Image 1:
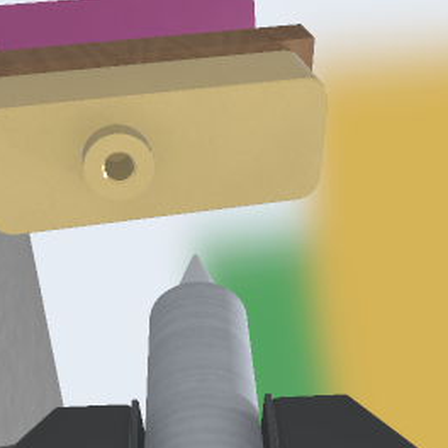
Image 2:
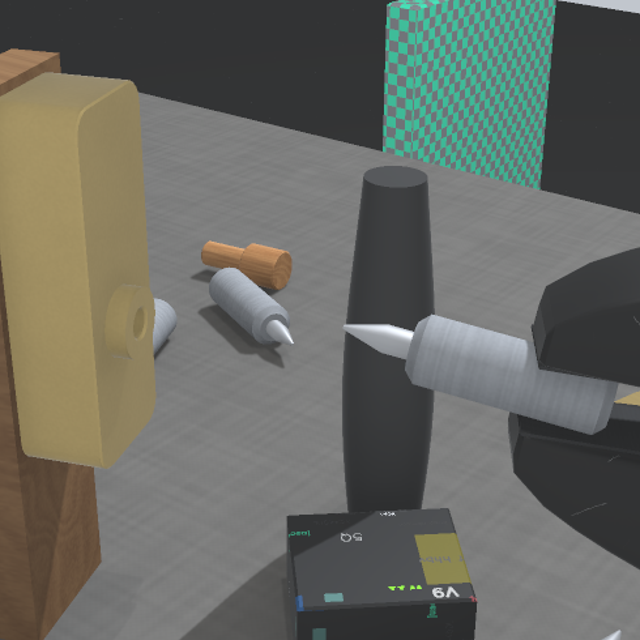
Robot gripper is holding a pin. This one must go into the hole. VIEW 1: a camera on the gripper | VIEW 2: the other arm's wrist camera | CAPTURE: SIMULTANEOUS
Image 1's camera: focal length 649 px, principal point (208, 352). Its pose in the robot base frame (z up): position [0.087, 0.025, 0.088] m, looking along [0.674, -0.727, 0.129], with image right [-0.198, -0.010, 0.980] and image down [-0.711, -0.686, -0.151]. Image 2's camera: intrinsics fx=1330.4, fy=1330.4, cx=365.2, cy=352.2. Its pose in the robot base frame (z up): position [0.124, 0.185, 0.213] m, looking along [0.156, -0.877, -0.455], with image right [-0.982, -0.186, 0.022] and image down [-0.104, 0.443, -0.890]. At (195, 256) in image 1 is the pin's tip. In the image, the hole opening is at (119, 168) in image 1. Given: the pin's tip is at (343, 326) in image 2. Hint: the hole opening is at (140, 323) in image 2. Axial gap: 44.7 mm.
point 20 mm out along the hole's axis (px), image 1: (129, 216)
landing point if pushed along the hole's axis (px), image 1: (156, 137)
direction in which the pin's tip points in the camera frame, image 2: [-0.95, -0.27, 0.14]
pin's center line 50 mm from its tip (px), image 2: (598, 398)

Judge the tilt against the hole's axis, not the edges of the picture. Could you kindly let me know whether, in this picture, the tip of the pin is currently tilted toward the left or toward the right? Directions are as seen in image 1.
The tip is tilted toward the right.

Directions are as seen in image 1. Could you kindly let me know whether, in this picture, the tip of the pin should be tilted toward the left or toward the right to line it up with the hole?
The tip should be tilted toward the left.

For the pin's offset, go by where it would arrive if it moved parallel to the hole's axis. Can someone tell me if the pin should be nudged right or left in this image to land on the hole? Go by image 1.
It should be nudged left.

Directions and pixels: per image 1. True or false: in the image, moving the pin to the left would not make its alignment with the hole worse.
True
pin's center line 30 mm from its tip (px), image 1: (201, 394)

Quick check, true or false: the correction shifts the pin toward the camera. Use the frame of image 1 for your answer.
False

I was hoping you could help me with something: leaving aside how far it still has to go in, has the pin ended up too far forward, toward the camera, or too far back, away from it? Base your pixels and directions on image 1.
forward
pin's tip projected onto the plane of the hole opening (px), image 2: (126, 297)

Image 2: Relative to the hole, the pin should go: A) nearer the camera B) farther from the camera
B
